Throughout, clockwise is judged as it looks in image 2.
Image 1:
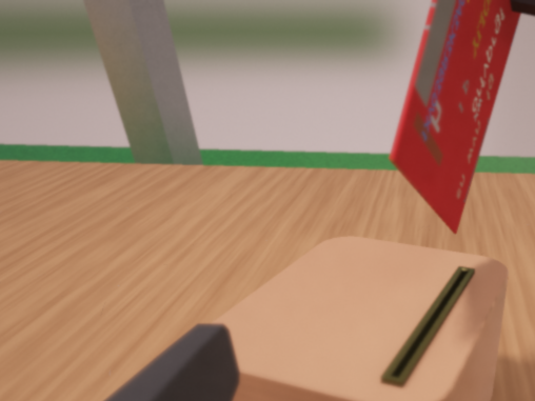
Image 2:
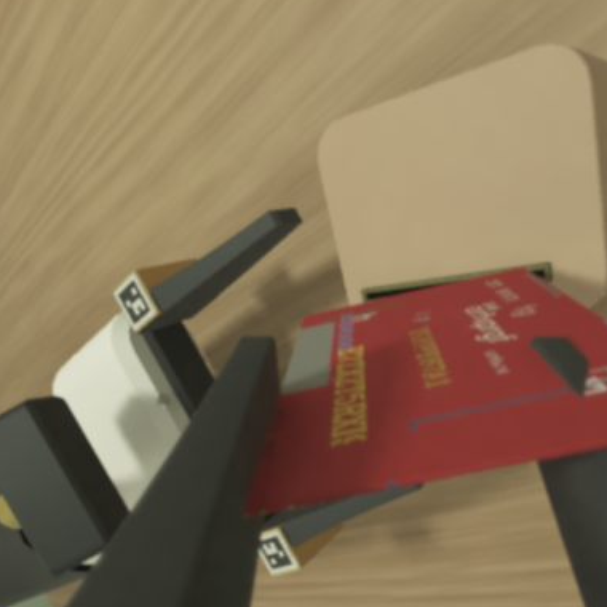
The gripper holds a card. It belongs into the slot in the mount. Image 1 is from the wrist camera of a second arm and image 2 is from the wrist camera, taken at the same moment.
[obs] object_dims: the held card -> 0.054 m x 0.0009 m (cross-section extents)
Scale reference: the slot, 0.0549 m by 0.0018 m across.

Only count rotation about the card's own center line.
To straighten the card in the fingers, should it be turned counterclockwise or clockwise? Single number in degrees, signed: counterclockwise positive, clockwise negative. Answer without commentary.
-13
